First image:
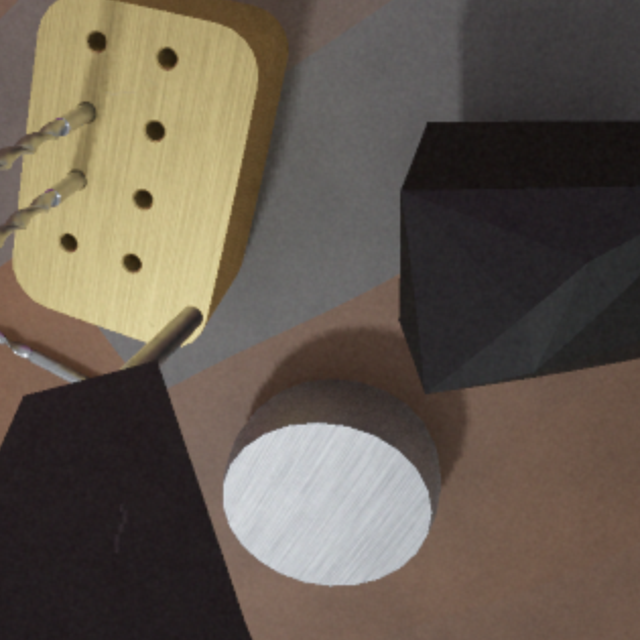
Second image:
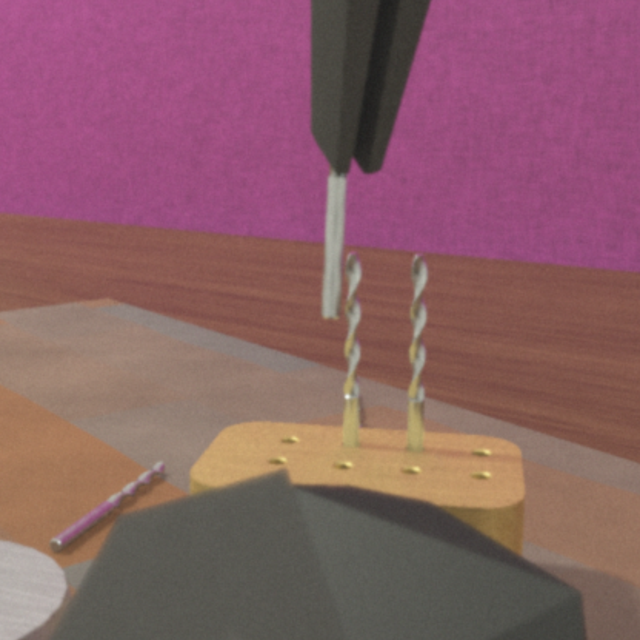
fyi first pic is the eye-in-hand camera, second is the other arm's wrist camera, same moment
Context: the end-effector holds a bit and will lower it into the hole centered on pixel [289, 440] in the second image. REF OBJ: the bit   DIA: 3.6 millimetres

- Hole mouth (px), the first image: [68, 242]
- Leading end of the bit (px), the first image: [193, 315]
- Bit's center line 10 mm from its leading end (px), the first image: [166, 342]
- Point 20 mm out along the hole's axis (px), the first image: [23, 281]
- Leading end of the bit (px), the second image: [331, 318]
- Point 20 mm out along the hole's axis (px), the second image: [289, 356]
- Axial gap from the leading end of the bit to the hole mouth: 36.9 mm
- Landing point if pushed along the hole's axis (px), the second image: [329, 504]
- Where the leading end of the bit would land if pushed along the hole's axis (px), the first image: [250, 229]

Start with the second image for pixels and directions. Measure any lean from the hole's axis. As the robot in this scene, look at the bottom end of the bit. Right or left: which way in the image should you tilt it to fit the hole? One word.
right

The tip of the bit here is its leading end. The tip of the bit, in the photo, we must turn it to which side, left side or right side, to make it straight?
right

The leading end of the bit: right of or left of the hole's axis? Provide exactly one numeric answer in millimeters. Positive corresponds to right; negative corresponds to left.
8.6

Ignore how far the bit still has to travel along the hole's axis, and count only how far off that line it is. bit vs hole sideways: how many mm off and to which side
8.6 mm, right

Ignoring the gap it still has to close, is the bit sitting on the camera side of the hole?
Yes

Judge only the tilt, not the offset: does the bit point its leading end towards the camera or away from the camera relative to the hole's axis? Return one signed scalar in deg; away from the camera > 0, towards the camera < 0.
-5.2

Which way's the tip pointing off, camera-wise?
Toward the camera.

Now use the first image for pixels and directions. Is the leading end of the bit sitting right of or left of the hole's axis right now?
Right

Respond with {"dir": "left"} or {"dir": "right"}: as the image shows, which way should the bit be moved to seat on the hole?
{"dir": "left"}

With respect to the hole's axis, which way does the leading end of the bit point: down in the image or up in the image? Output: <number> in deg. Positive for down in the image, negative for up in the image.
2.6

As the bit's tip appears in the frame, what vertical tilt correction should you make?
Tip tilted up
